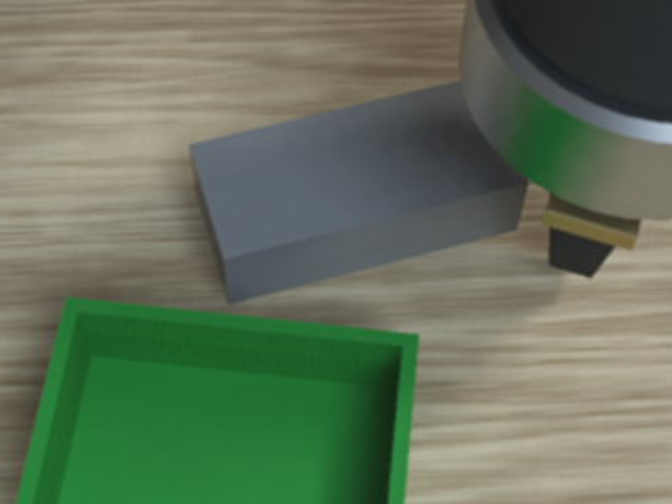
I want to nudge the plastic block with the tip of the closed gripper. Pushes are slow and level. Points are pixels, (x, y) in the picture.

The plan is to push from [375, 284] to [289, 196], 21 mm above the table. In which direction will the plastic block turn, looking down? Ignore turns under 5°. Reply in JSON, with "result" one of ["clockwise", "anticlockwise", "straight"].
{"result": "clockwise"}
